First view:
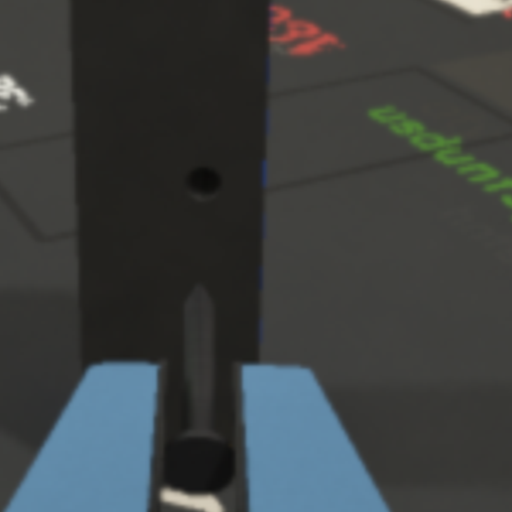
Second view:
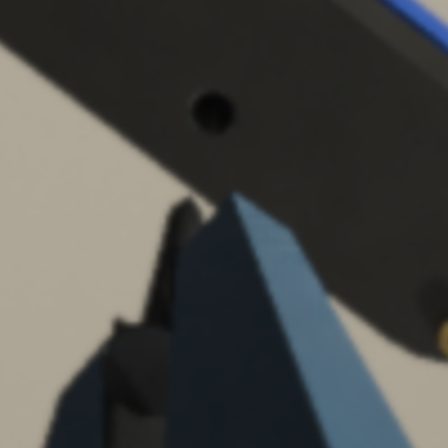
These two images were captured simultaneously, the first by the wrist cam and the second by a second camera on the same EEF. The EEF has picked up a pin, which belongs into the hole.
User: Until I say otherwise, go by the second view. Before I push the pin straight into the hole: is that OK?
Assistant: Yes. It's lined up and straight, so push it straight in.
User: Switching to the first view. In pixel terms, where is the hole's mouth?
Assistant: [203, 183]
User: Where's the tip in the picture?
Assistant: [199, 284]
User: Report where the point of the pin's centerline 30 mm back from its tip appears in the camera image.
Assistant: [198, 446]
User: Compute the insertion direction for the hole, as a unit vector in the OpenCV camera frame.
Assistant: [0.02, -0.42, 0.91]
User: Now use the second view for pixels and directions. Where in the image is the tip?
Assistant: [190, 197]
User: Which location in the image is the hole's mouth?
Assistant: [211, 112]
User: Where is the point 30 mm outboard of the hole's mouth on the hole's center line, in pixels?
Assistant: [185, 223]
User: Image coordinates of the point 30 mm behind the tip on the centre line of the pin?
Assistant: [154, 352]
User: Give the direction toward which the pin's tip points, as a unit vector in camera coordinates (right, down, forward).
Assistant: [0.11, -0.25, 0.96]
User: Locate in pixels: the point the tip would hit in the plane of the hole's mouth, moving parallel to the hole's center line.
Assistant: [211, 107]
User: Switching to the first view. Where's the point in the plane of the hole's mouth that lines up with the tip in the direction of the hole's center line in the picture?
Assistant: [200, 185]
